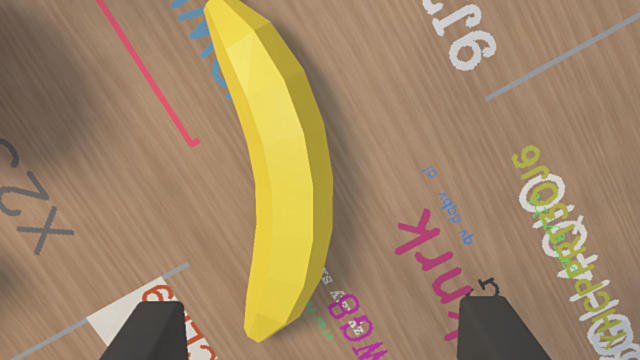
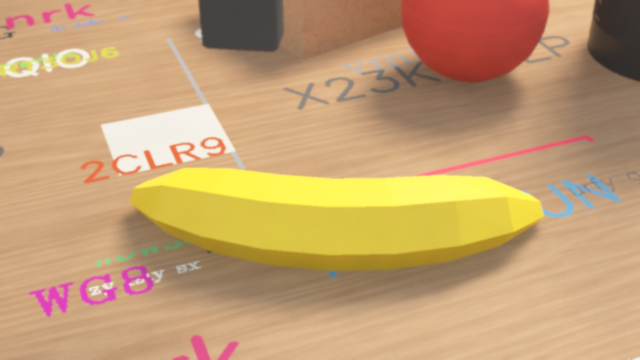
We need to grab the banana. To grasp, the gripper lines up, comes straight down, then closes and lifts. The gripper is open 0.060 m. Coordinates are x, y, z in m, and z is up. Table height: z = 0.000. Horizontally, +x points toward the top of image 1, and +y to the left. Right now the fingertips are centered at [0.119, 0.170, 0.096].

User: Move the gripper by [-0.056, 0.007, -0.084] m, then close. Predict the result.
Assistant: It slips out as the fingers close.

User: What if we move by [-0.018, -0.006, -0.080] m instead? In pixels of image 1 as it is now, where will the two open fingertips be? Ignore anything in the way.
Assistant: [256, 264] and [416, 262]

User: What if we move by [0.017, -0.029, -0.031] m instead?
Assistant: [319, 215] and [541, 212]
